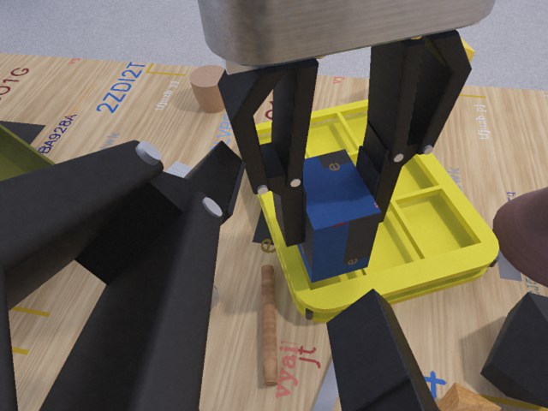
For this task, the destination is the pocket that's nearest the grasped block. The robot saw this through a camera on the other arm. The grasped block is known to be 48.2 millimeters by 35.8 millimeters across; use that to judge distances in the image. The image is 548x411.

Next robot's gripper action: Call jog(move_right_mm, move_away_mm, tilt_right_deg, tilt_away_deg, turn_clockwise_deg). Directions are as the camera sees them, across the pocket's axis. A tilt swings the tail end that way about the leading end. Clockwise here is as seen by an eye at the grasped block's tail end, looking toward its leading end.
jog(-0.1, -0.1, 0, 0, 0)
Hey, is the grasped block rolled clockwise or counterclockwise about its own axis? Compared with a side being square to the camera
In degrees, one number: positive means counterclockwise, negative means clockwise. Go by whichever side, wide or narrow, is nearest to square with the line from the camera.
24
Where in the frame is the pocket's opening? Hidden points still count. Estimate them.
(324, 250)
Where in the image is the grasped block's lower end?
(325, 243)
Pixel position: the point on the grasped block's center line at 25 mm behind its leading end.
(327, 220)
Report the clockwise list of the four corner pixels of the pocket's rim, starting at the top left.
(287, 228), (337, 215), (366, 274), (310, 290)
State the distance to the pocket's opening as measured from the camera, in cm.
26.6 cm
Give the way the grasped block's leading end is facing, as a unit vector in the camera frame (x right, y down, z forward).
[0.06, 0.61, 0.79]
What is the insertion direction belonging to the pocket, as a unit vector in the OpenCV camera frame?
[0.05, 0.62, 0.78]
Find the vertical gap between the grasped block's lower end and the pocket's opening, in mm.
8
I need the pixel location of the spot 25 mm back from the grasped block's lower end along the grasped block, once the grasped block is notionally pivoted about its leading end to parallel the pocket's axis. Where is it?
(328, 219)
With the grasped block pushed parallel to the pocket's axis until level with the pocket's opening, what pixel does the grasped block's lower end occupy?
(325, 250)
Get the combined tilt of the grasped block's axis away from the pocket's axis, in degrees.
1
